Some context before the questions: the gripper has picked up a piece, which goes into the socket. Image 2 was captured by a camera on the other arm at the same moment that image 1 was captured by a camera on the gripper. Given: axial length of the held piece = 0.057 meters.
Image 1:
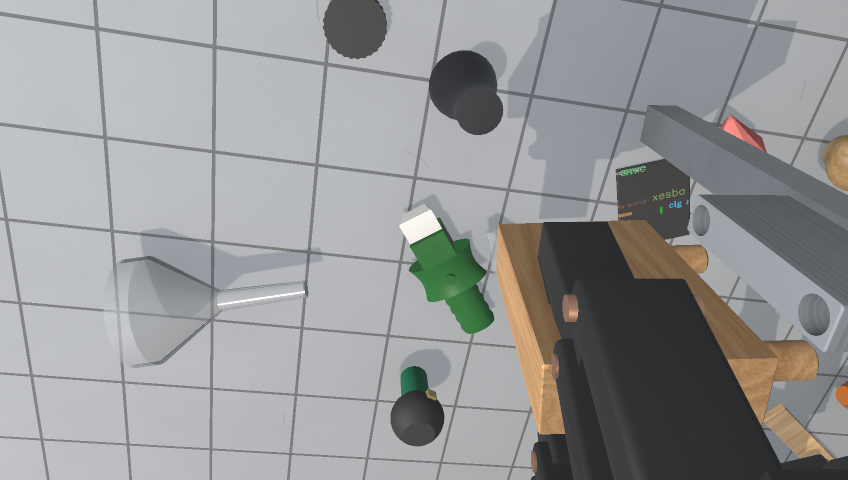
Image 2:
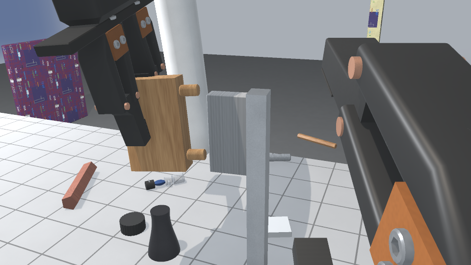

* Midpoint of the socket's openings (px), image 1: (748, 260)
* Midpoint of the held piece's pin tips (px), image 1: (746, 301)
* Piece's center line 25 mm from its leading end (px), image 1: (644, 304)
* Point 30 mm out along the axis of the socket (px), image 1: (634, 260)
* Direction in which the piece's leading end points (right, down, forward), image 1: [1.00, -0.03, -0.01]
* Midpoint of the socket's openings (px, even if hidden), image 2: (210, 132)
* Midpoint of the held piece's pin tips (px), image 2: (202, 123)
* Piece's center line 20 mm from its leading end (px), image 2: (175, 123)
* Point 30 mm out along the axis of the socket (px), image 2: (173, 128)
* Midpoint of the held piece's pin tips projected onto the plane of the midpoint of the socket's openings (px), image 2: (207, 123)
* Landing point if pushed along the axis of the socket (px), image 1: (762, 301)
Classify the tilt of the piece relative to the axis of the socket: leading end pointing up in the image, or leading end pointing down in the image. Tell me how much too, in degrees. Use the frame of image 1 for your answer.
1° up
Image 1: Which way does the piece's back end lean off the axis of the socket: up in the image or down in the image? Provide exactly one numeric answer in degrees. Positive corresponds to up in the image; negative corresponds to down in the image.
-1
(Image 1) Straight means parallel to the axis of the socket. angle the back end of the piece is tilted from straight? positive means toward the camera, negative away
-6°
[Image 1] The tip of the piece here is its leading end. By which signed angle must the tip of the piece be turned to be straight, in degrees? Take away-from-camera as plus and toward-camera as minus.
+6°
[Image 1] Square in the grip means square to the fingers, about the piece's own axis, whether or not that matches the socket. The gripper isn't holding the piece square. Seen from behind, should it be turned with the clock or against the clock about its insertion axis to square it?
It should be turned with the clock.
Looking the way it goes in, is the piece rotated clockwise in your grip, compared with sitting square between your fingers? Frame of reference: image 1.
No
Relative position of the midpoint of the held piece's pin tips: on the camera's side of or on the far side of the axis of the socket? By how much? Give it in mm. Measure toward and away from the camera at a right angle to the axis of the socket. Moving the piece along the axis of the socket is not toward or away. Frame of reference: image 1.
4 mm to the camera's side
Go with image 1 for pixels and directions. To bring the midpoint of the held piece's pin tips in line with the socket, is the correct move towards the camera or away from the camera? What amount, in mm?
4 mm away
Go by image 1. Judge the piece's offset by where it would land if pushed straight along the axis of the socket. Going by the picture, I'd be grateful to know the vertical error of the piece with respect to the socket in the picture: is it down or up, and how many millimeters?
Down, 10 mm
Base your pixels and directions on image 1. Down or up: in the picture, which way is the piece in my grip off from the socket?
down
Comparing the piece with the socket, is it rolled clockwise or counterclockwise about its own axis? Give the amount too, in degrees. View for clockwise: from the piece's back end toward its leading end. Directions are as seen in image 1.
3° counterclockwise
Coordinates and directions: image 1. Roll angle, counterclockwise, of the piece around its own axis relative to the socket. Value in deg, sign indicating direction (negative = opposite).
+3
